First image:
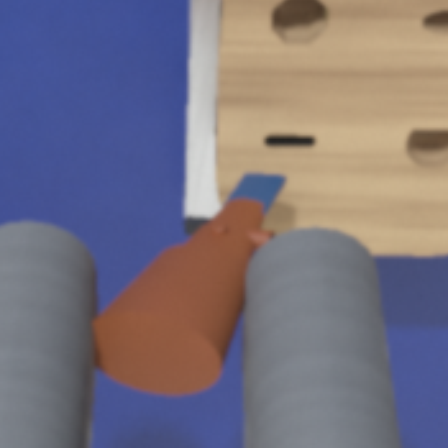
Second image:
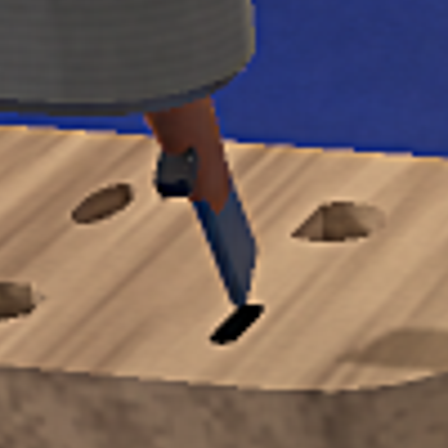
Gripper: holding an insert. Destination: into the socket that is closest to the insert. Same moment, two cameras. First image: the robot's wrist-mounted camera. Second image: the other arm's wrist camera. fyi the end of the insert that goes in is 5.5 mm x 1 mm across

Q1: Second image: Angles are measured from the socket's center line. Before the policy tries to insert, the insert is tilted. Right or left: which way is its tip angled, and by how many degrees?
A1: Right, 12 degrees
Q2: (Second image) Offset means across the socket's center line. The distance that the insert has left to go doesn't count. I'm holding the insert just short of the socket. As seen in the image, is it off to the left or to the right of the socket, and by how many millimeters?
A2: To the right, 1 mm
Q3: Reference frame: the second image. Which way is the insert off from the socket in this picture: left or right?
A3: right
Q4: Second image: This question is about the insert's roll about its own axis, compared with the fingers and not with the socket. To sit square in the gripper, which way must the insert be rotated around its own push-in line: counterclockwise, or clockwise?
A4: It must be rotated clockwise, by 9 degrees.
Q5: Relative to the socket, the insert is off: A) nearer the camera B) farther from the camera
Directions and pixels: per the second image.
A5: A
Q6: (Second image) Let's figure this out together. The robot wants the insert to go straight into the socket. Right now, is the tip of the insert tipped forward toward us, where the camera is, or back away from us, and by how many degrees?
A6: Back away from us, 18 degrees.
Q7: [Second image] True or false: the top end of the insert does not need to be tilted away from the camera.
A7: False
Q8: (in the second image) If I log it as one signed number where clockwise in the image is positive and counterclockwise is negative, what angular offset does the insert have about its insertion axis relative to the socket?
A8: -10°
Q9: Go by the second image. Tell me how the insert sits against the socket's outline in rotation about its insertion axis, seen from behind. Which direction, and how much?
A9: Counterclockwise, 10 degrees
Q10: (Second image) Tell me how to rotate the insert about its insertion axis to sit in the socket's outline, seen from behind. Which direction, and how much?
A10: Clockwise, 10 degrees
